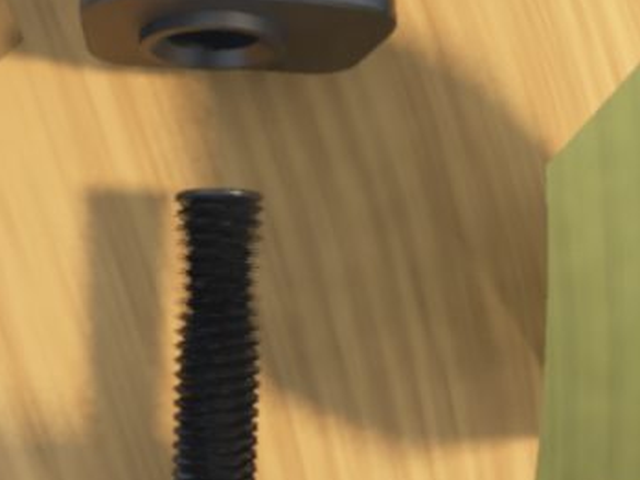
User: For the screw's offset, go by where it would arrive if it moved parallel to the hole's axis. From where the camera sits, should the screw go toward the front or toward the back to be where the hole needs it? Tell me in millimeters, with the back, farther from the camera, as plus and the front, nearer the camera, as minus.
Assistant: +1.5 mm
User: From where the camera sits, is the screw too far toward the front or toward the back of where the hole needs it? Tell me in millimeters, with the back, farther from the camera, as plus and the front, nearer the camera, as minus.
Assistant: -1.5 mm
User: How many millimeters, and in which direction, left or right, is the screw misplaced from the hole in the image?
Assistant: 0.8 mm, right
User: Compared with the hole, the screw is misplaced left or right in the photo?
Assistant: Right
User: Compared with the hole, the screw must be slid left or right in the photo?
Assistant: Left
